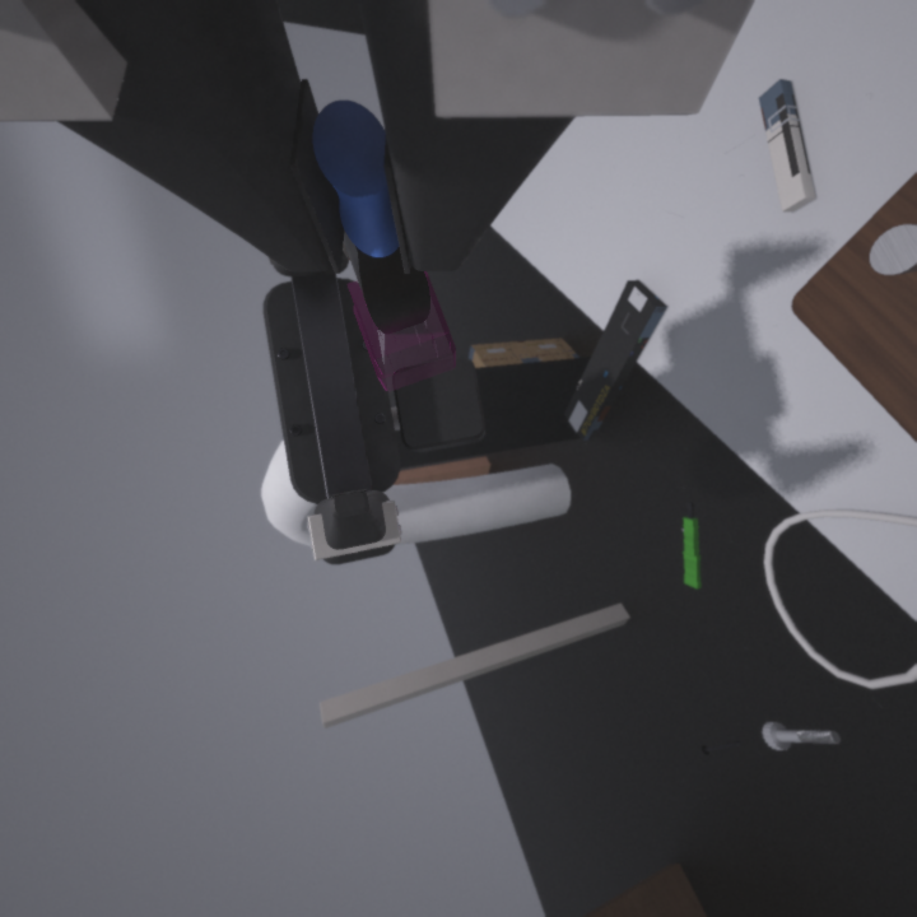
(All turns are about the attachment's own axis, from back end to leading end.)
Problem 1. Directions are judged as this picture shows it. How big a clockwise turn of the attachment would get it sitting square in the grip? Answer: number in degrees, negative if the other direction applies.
21
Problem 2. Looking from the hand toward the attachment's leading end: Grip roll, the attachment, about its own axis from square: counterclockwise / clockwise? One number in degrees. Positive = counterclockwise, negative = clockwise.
21
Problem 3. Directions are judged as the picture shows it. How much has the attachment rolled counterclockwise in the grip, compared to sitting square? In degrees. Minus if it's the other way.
21
